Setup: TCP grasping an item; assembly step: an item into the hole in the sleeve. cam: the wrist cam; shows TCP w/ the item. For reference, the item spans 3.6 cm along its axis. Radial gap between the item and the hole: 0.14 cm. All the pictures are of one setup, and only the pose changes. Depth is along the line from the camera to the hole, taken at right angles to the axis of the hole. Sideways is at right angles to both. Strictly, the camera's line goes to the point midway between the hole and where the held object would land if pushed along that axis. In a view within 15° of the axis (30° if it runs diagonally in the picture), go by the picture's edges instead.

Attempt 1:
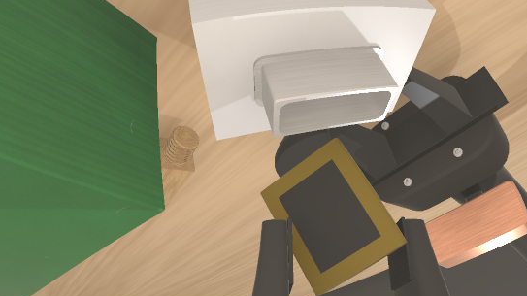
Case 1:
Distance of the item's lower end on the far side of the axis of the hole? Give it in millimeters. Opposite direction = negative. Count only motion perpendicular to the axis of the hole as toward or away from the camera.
16

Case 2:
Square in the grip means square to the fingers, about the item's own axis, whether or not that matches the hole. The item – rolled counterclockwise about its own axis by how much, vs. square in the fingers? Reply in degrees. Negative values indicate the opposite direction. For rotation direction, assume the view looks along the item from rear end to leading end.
30

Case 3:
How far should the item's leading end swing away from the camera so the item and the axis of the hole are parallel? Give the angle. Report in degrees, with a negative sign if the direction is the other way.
6

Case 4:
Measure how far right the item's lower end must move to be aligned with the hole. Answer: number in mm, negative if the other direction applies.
15
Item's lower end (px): (302, 169)
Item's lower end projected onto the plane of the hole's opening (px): (298, 157)
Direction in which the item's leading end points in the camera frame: [-0.45, -0.83, 0.33]
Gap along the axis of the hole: 5 mm

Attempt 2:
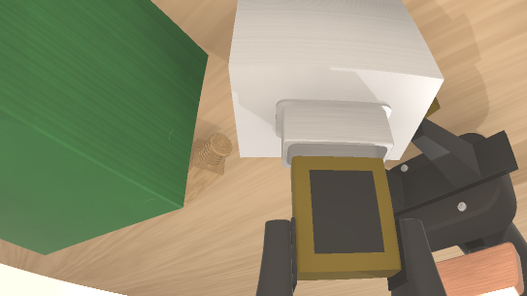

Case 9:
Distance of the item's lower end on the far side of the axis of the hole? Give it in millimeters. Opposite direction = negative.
1

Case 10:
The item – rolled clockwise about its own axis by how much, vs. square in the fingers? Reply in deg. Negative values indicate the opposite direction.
0

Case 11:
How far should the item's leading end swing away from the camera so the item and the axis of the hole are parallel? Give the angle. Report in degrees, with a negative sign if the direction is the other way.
0

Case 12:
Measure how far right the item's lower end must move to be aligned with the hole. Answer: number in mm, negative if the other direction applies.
0
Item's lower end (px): (336, 165)
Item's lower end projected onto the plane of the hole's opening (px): (335, 157)
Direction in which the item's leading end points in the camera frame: [0.00, -0.91, 0.42]
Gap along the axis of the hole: 3 mm

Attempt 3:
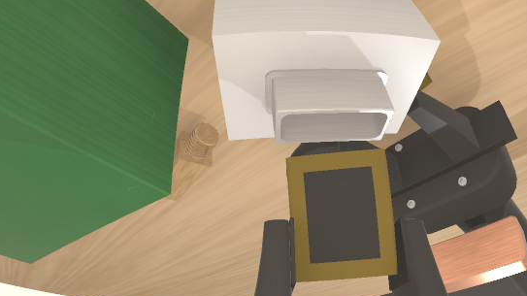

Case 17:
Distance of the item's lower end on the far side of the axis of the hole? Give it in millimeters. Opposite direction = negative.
6

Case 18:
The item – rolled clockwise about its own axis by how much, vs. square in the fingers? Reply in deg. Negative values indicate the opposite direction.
-11

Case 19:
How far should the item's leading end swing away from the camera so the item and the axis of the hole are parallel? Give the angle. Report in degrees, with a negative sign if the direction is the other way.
17

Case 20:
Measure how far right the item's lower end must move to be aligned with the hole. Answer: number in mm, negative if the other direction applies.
2
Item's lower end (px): (335, 157)
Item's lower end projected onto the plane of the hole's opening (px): (331, 138)
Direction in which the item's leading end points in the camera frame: [-0.06, -0.99, 0.13]
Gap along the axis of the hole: 7 mm

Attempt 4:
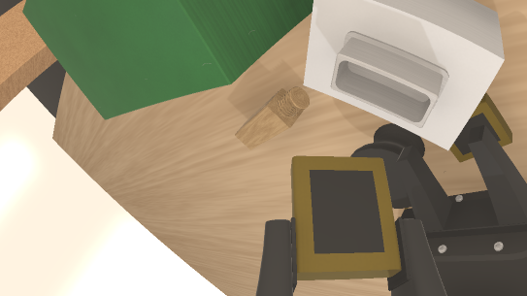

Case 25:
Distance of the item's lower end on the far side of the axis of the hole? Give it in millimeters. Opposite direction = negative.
16

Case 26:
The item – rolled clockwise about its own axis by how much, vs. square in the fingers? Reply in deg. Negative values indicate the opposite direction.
0

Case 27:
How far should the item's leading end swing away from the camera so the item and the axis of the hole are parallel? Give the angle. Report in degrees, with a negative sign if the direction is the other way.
1

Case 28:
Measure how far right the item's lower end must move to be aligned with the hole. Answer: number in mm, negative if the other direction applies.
2
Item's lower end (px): (336, 165)
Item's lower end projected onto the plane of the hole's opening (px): (361, 120)
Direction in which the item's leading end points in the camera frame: [0.00, -0.91, 0.42]
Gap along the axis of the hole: 24 mm

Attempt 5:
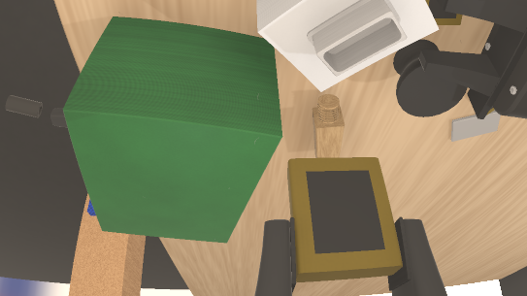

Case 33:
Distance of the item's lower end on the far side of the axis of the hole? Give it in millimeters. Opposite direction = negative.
6

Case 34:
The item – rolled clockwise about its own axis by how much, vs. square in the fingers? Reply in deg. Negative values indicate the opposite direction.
0

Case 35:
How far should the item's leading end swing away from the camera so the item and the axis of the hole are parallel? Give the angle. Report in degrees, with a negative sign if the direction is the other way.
0

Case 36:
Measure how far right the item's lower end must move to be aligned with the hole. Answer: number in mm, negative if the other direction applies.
22
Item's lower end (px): (332, 166)
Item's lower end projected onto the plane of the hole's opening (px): (313, 71)
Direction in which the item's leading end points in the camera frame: [-0.04, -0.89, 0.46]
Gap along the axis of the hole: 49 mm

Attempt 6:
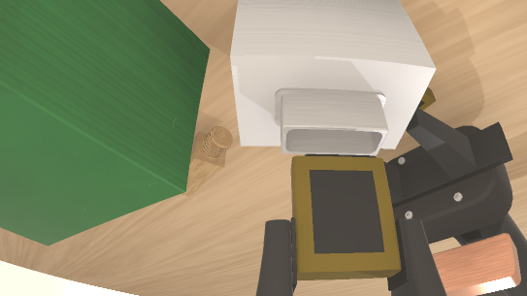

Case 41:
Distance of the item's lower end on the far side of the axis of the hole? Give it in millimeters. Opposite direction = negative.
0

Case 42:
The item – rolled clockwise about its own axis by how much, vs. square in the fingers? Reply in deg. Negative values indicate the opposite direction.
0

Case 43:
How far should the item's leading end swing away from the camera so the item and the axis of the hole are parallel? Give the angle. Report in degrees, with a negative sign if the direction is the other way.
0

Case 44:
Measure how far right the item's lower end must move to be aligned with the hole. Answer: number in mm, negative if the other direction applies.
0
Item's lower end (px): (336, 165)
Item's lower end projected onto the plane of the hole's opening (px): (333, 141)
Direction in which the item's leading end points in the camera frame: [0.00, -0.91, 0.42]
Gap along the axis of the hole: 9 mm

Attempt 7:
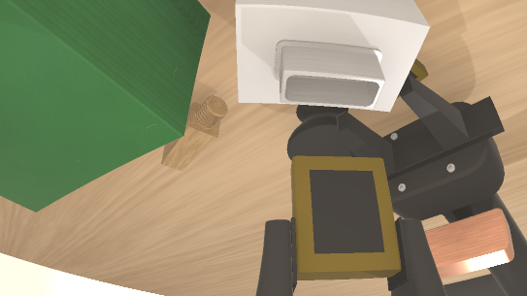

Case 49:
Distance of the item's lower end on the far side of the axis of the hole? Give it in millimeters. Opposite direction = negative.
8

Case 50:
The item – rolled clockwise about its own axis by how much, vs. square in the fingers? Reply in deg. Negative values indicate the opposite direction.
0

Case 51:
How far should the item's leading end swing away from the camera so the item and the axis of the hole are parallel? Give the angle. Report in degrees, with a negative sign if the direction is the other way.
0

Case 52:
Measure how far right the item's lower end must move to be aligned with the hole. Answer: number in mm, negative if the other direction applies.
2
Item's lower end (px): (336, 165)
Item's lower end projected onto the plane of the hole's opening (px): (329, 107)
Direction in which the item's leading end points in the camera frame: [0.00, -0.91, 0.42]
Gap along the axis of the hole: 25 mm

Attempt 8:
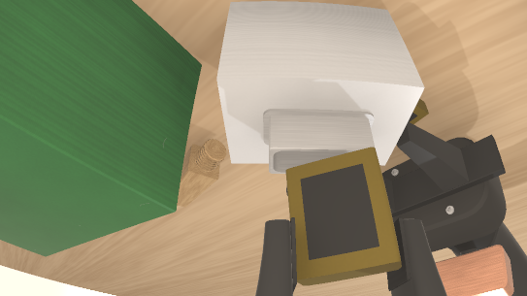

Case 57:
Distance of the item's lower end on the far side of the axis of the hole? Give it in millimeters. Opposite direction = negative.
-4

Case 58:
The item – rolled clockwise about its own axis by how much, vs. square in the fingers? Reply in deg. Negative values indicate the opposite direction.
-24

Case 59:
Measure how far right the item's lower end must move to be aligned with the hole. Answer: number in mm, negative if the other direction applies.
-4
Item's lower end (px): (332, 165)
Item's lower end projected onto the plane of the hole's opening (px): (331, 154)
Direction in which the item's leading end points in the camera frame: [-0.05, -0.90, 0.43]
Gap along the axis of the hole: 4 mm
